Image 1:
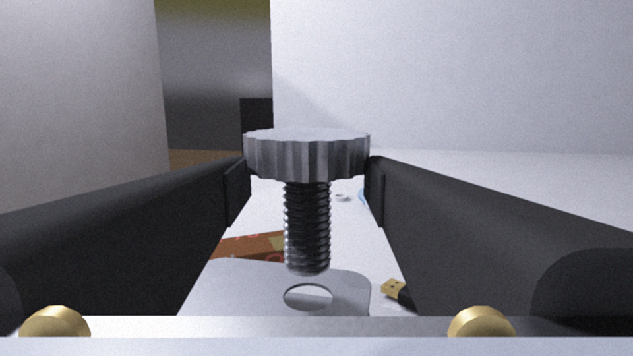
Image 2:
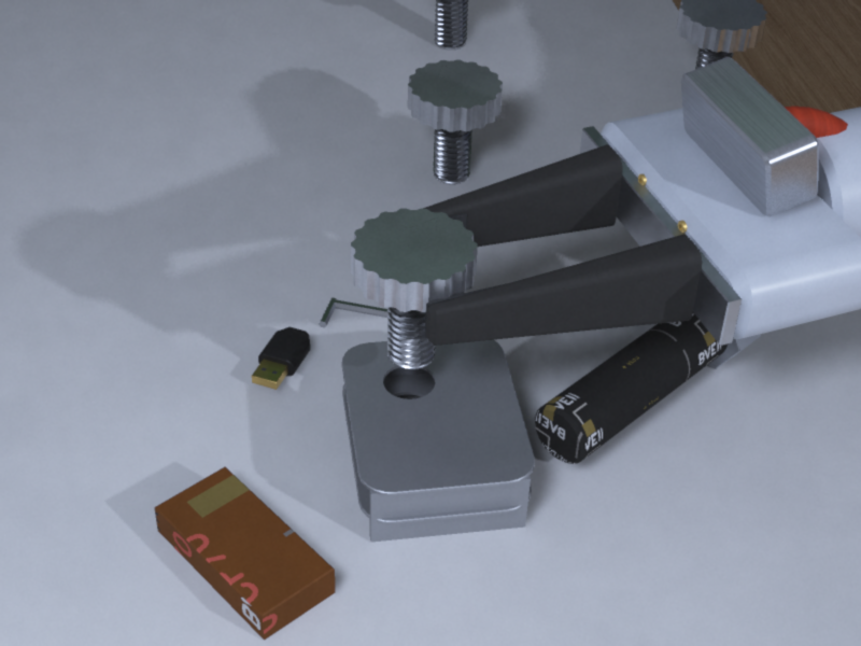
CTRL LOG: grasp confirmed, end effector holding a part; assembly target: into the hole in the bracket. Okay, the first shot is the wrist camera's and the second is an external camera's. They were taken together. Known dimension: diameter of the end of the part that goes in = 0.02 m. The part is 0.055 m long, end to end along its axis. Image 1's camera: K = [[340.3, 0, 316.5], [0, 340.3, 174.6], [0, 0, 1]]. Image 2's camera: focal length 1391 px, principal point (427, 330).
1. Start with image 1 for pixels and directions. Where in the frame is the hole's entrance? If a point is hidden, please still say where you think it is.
(307, 296)

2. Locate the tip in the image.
(307, 265)

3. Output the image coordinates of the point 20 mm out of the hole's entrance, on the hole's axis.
(307, 253)

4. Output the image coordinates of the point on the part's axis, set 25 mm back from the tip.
(307, 208)

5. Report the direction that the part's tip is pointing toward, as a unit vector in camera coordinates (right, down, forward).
[0.00, 0.97, 0.23]

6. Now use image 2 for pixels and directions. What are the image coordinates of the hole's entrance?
(409, 381)

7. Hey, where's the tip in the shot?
(411, 354)

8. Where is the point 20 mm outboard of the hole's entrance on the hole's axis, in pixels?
(410, 344)

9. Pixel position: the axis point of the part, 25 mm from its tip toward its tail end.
(412, 306)

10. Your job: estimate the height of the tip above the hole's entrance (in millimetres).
14.7

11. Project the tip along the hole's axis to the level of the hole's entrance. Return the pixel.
(410, 380)

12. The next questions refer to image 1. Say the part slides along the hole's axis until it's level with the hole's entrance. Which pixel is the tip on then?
(307, 296)

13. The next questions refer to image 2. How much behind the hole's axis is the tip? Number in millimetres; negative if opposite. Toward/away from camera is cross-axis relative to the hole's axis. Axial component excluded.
+0.2

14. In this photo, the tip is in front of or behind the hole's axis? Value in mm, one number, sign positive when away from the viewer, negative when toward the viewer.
+0.2

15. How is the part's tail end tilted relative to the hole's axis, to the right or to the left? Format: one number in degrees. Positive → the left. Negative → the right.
0

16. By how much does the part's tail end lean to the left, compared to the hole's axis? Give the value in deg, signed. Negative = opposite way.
0
